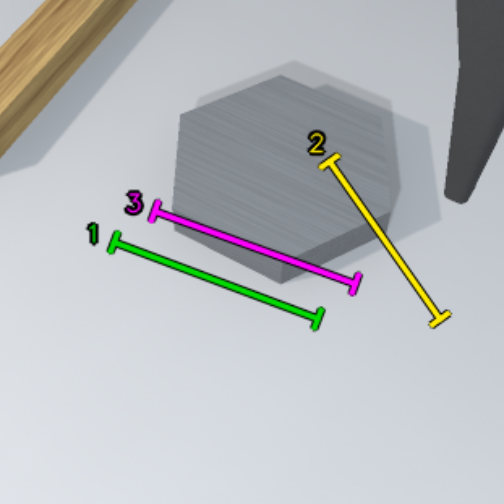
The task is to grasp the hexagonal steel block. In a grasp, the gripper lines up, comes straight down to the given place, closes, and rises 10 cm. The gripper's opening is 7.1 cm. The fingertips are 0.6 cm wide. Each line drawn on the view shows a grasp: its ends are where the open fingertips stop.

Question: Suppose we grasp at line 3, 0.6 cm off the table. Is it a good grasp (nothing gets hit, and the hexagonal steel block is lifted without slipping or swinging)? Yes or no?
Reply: No
